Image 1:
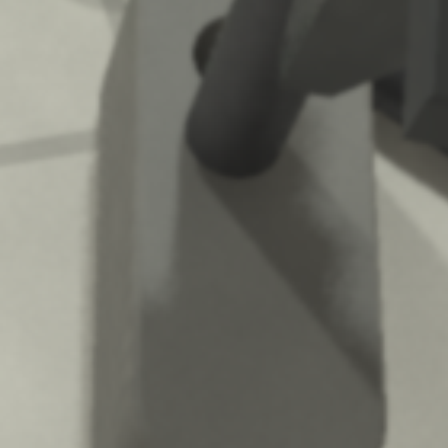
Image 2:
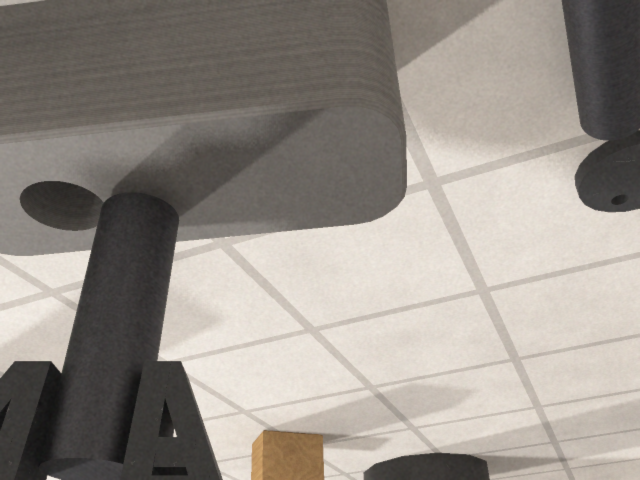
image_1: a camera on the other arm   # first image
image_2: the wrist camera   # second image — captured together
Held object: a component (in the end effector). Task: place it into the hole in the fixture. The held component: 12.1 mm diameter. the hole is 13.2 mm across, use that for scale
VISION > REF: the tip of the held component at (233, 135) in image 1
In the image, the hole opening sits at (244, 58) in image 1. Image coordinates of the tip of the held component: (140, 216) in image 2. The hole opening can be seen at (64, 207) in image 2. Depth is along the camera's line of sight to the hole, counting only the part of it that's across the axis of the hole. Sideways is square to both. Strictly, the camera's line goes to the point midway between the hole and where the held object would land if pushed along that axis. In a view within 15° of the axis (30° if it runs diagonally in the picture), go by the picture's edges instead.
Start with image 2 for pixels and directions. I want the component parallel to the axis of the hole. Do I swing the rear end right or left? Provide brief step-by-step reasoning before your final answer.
Tip at (140, 216)
30 mm back along its center line: (104, 397)
If it were straight, that would be at (113, 397)
The difference has a component of 8.4 px left
At about 7.81 px/mm, that's 8.4 / 7.81 = 1.1 mm
Its rear end leans asin(1.1 / 30) = 2° that way, so its tip points right
Answer: Right
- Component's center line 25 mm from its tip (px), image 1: (285, 18)
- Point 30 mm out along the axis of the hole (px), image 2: (22, 385)
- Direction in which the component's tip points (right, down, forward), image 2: [0.00, -0.82, 0.57]
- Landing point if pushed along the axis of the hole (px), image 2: (142, 206)
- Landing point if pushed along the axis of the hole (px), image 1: (230, 142)
